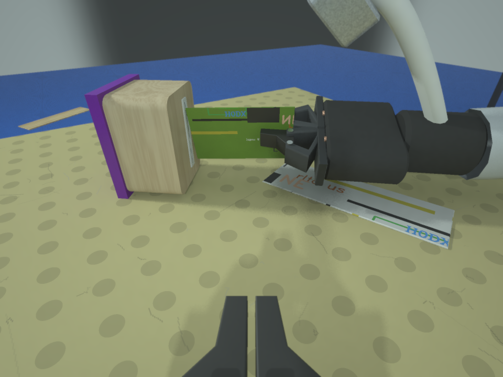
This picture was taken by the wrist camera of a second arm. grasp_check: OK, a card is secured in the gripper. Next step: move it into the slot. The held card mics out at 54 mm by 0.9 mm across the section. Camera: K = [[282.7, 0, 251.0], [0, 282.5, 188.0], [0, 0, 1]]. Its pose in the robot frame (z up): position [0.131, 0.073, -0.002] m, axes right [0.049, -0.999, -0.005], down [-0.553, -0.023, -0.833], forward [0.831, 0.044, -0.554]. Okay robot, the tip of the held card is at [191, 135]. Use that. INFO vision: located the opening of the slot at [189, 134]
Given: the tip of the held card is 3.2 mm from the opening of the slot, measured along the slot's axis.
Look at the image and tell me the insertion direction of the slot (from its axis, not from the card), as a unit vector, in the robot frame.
[0.06, 1.00, 0.00]

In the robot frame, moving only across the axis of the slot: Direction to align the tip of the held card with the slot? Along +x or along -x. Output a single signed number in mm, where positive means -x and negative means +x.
-2.4
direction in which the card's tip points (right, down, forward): [-1.00, 0.00, 0.05]
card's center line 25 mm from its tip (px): [220, 135]

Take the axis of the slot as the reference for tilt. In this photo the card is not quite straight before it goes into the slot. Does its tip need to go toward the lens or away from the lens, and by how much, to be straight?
Away from the lens, 3°

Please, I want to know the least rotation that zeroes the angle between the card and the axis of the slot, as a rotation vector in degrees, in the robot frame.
[1, 0, -4]

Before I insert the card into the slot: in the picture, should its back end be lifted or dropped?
Dropped

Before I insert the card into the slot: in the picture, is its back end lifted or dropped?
Lifted

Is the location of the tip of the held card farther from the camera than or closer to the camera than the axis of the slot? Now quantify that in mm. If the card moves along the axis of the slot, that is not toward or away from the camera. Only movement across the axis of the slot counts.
Unclear from this view: somewhere between 8.0 mm closer and 4.0 mm farther. A closer look or another angle would help.
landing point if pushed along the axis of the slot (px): [188, 135]
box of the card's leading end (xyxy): [185, 109, 197, 157]

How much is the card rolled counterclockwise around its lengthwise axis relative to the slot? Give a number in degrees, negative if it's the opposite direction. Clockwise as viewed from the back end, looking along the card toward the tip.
16

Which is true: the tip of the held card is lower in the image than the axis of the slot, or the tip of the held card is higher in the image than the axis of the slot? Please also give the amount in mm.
1.0 mm lower

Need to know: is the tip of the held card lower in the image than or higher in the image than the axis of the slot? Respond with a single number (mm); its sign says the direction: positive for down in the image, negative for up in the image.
1.0
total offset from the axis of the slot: 2.4 mm
